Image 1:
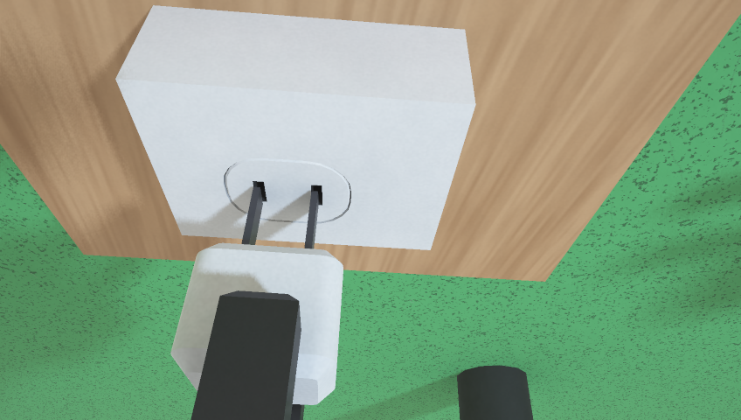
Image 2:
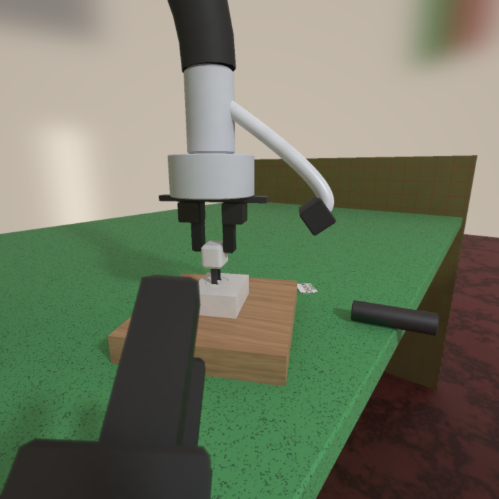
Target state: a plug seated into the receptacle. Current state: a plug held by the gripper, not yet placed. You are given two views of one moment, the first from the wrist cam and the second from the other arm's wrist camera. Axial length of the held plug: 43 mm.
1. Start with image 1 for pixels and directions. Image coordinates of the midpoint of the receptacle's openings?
(288, 193)
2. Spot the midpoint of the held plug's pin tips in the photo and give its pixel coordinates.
(286, 196)
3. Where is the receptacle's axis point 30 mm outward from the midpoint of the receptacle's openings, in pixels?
(268, 318)
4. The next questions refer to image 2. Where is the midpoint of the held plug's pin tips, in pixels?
(216, 281)
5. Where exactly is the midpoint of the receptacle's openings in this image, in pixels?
(216, 281)
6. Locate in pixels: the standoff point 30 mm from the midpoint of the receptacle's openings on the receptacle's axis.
(216, 254)
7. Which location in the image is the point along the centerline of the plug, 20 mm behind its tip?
(215, 263)
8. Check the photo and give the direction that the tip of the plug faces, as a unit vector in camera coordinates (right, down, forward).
[0.02, 0.97, 0.25]
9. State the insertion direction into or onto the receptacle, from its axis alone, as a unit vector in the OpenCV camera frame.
[0.00, 0.97, 0.25]
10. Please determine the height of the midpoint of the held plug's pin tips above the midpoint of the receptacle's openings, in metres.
0.000
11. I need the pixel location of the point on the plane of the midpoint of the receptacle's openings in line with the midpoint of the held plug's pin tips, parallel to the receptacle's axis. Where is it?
(216, 281)
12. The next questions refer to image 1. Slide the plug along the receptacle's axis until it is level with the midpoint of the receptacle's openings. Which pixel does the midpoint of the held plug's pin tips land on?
(287, 195)
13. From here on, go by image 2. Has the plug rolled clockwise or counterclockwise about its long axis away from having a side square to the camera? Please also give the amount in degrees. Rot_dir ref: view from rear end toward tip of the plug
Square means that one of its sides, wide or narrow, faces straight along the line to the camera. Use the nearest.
Hard to tell from this view: somewhere between 44° clockwise and 8° clockwise. A closer look or another angle would help.
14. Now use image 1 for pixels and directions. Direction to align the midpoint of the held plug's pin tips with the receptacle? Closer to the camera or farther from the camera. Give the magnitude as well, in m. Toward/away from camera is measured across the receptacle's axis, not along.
0.001 m closer
